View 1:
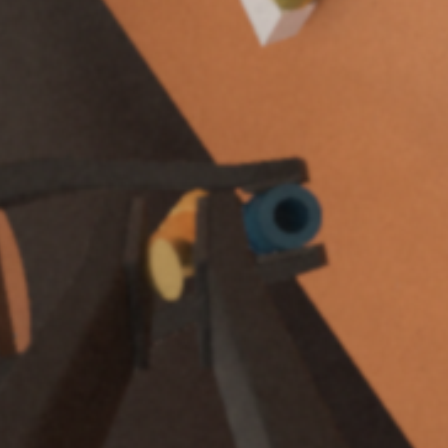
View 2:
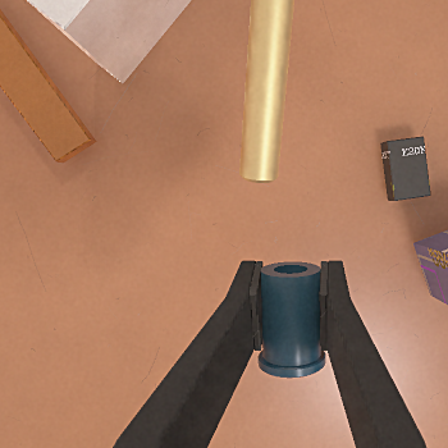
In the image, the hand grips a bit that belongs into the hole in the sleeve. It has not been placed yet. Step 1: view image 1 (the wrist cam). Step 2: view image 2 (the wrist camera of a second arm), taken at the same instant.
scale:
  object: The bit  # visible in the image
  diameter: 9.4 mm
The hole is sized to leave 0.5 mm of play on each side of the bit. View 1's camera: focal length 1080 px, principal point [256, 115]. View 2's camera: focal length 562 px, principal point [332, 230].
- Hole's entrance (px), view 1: [291, 215]
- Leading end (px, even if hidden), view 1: [198, 209]
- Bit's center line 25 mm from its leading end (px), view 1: [193, 219]
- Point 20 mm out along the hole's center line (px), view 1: [305, 210]
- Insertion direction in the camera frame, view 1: [-0.15, 0.16, 0.98]
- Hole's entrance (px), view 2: [290, 269]
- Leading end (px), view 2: [258, 178]
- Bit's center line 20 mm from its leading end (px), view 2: [265, 95]
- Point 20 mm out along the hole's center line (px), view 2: [289, 203]
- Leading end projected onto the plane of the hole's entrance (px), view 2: [261, 298]
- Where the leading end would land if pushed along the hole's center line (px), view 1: [187, 217]
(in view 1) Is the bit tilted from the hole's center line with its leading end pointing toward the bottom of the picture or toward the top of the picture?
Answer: Up
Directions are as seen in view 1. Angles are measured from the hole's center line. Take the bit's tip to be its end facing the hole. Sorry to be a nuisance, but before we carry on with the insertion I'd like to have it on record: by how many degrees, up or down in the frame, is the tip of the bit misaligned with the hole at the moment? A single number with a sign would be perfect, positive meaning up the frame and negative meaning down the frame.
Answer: +9°
